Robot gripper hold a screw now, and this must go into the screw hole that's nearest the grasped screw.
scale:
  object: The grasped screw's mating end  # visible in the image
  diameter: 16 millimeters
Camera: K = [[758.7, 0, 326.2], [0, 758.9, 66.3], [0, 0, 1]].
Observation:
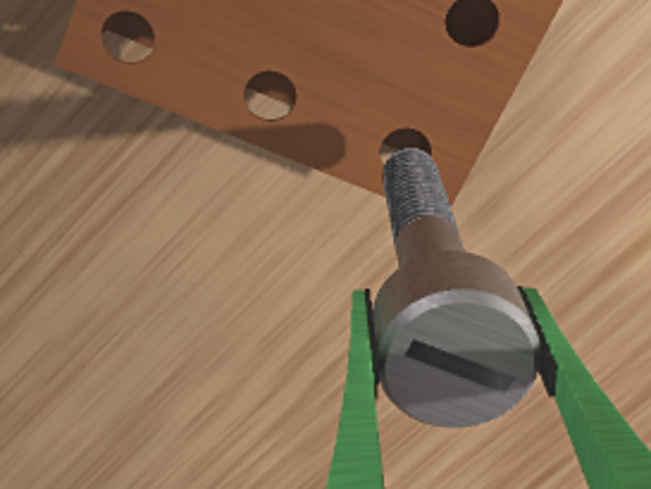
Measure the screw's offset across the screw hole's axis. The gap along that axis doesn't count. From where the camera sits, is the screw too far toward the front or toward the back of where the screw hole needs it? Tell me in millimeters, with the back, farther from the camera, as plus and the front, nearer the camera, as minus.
-4.6 mm
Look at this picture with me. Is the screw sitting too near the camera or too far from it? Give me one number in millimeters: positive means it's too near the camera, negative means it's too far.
+4.6 mm
